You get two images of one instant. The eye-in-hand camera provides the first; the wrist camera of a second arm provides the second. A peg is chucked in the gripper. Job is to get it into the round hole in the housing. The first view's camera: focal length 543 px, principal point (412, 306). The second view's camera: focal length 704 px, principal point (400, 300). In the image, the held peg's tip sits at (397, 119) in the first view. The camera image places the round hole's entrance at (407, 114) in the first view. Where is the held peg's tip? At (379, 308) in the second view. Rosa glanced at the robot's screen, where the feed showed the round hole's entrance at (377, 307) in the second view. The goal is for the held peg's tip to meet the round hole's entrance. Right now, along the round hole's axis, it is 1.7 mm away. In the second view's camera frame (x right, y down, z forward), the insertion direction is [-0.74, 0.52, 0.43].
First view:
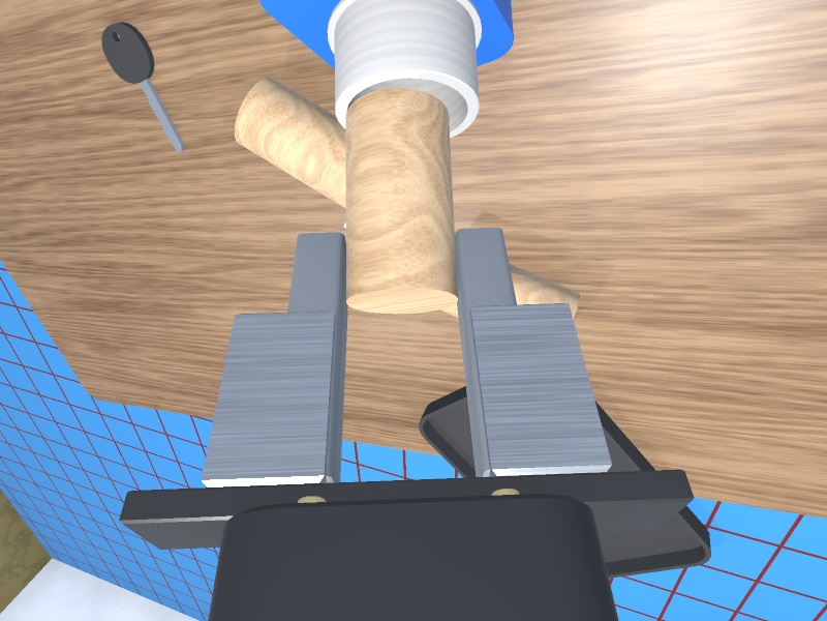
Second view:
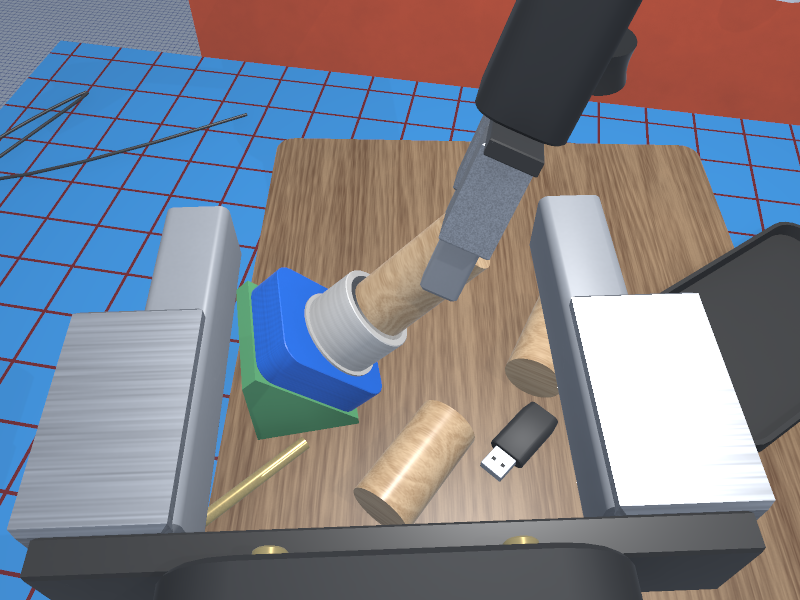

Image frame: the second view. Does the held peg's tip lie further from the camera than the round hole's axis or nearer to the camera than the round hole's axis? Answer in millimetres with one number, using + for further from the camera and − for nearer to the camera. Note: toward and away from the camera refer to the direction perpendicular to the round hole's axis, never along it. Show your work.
The second view: tip at (379, 308), round hole at (377, 307)
The first view: tip at (397, 119), round hole at (407, 114)
Let g be the gap along the axis, d the offset away from the second view's camera, and s the offset downward in the second view
s ≈ 0.7 mm
In the second view it looks 0.2 mm out along the axis: 0.89 g + 0.46 d = 0.2
In the first view it looks -2.9 mm across the axis (right is positive): 0.95 d - 0.31 s = -2.9
Solving: g = 1.7 mm, d = -2.8 mm
So: -2.8
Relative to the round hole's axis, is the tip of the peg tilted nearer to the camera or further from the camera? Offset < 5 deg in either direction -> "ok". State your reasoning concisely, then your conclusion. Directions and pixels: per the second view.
Tip at (379, 308)
20 mm back along its center line: (410, 284)
If it were straight, that would be at (411, 285)
The difference has a component of 0.3 px nearer to the camera
At about 0.91 px/mm, that's 0.3 / 0.91 = 0.3 mm
Its rear end leans asin(0.3 / 20) = 1° that way, so its tip points further from the camera
So: ok
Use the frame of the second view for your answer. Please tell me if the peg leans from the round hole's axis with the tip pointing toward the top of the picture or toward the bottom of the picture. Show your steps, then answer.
Tip at (379, 308)
20 mm back along its center line: (410, 284)
If it were straight, that would be at (411, 285)
The difference has a component of 1.7 px toward the top of the picture
At about 2.24 px/mm, that's 1.7 / 2.24 = 0.8 mm
Its rear end leans asin(0.8 / 20) = 2° that way, so its tip points toward the bottom of the picture
So: down
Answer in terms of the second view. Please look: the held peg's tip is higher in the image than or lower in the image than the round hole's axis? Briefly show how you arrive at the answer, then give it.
Tip at (379, 308), round hole at (377, 307)
Gap along the axis ≈ 1.7 mm
Pushed straight in, it lands at (376, 310)
Its miss has a component of 1.6 px toward the bottom of the picture
Scale that way ≈ 2.17 px/mm
Offset = 1.6 / 2.17 = 0.7 mm
So: lower
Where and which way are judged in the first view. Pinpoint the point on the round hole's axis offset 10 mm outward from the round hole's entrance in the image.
(408, 146)
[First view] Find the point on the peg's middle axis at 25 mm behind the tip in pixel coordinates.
(399, 200)
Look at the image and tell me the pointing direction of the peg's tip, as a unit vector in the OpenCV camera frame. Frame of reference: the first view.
[-0.03, -0.97, 0.22]
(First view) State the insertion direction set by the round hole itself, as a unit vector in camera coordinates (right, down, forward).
[-0.04, -0.98, 0.18]
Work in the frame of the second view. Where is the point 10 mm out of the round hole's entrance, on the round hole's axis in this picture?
(393, 296)
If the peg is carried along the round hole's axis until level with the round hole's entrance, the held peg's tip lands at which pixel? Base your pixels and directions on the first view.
(397, 114)
